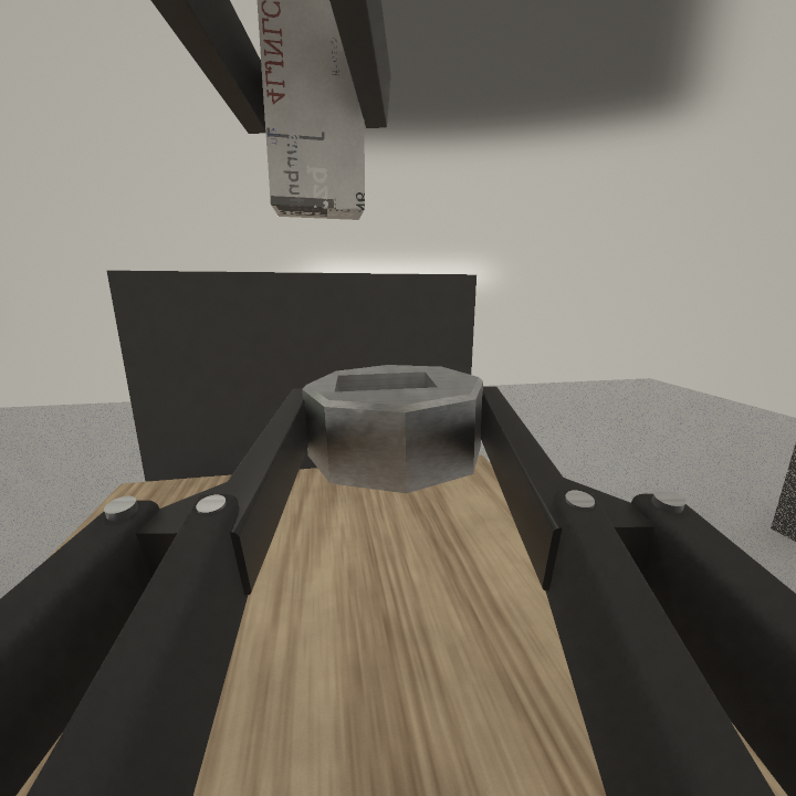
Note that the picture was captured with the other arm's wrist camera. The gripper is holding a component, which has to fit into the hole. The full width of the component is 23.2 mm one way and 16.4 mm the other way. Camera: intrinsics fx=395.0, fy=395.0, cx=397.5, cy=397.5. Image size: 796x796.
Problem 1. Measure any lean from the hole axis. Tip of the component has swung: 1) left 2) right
1
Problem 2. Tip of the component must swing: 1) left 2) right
2
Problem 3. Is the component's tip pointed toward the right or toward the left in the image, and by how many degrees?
Toward the left, 2°
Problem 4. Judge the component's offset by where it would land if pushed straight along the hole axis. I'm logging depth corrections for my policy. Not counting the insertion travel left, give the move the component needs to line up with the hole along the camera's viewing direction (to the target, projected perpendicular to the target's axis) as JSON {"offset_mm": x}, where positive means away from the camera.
{"offset_mm": -6.9}
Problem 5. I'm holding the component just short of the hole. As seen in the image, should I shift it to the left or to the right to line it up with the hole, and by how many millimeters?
To the right, 15.7 mm
